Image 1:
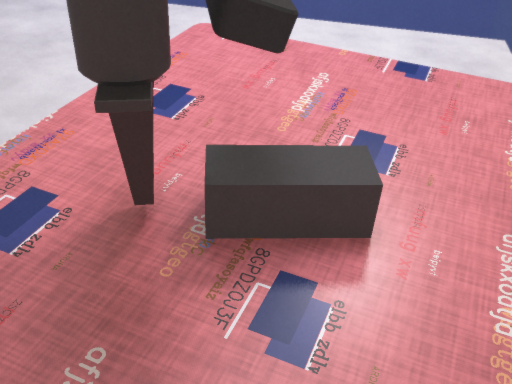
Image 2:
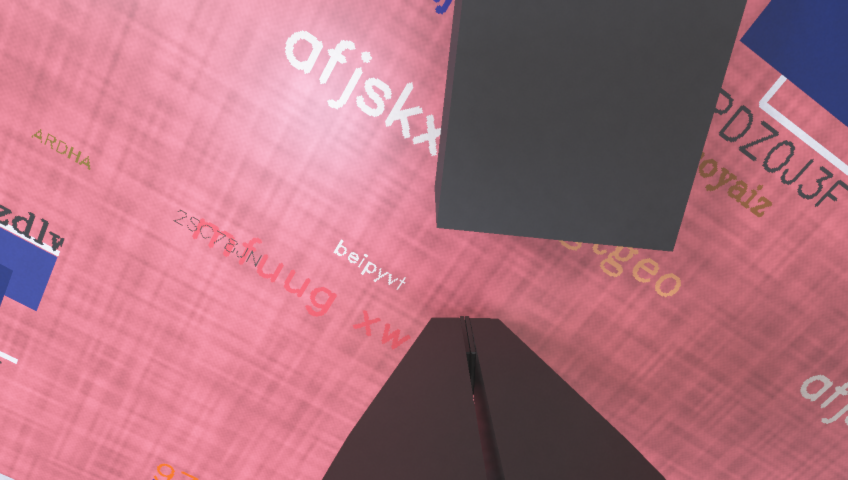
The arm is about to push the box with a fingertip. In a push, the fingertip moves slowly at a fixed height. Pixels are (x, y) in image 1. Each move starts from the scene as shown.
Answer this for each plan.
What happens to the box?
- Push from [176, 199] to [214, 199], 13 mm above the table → It slides along with almost no turn.
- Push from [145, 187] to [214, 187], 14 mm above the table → It slides along with almost no turn.
